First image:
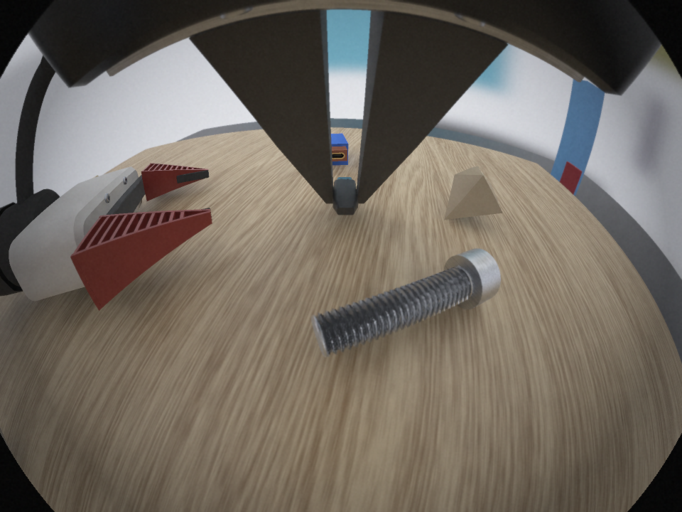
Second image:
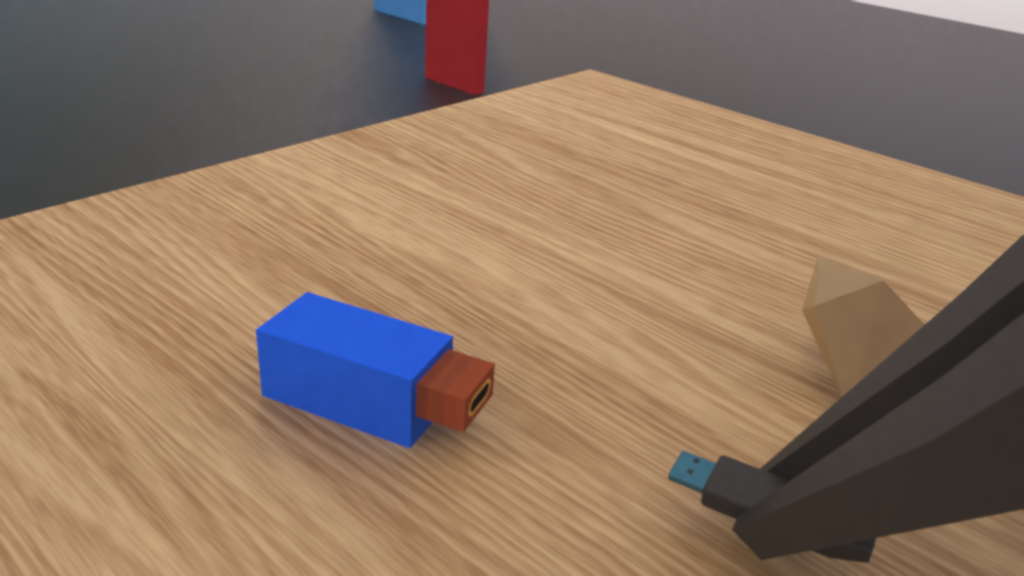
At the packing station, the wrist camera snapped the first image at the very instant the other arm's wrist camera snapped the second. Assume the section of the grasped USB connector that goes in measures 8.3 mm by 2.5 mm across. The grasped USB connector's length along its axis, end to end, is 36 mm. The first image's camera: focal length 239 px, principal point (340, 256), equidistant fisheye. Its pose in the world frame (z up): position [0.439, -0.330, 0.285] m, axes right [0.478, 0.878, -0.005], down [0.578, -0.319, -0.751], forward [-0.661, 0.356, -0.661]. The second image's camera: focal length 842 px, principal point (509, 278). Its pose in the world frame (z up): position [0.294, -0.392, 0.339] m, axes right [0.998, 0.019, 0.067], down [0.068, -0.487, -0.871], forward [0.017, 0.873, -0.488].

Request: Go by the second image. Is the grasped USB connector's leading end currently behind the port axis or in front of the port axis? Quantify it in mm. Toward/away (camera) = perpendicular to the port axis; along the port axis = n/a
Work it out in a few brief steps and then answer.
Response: The second image: tip at (675, 464), port at (479, 397)
The first image: tip at (344, 178), port at (337, 155)
Let g be the gap along the axis, d the offset away from the second image's camera, and s the offset downward in the second image
s ≈ 0.7 mm
In the second image it looks 39.3 mm out along the axis: 0.95 g + 0.31 d = 39.3
In the first image it looks 13.7 mm out along the axis: 0.31 g + 0.79 d + 0.53 s = 13.7
Solving: g = 41.1 mm, d = 0.7 mm
So: Behind, 0.7 mm
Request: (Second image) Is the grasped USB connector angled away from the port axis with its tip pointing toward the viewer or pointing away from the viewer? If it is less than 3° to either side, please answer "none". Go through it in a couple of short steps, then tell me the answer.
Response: Tip at (675, 464)
30 mm back along its center line: (837, 529)
If it were straight, that would be at (839, 518)
The difference has a component of 1.6 px toward the viewer
At about 0.63 px/mm, that's 1.6 / 0.63 = 2.5 mm
Its tail end leans asin(2.5 / 30) = 5° that way, so its tip points away from the viewer
So: Away
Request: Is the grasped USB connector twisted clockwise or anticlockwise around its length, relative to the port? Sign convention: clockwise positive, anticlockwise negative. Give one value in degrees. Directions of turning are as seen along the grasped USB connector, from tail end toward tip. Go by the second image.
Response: 0
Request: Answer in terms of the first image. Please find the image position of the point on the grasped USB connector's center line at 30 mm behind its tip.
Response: (345, 204)
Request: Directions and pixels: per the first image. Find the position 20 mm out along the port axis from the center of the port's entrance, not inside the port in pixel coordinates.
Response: (340, 165)
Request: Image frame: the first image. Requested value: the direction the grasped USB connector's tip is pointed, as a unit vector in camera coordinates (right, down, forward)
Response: [0.00, -0.66, 0.75]
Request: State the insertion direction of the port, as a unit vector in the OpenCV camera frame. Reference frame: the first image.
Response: [-0.11, -0.66, 0.75]
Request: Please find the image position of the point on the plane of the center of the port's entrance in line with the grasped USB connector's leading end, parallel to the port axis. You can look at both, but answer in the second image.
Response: (479, 400)
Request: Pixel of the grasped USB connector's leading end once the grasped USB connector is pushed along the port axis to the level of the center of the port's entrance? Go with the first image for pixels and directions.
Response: (337, 157)
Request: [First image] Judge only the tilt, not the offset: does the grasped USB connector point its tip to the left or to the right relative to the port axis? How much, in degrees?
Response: Right, 6°
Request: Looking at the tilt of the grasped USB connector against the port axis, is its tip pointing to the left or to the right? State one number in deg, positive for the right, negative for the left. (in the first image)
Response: 6
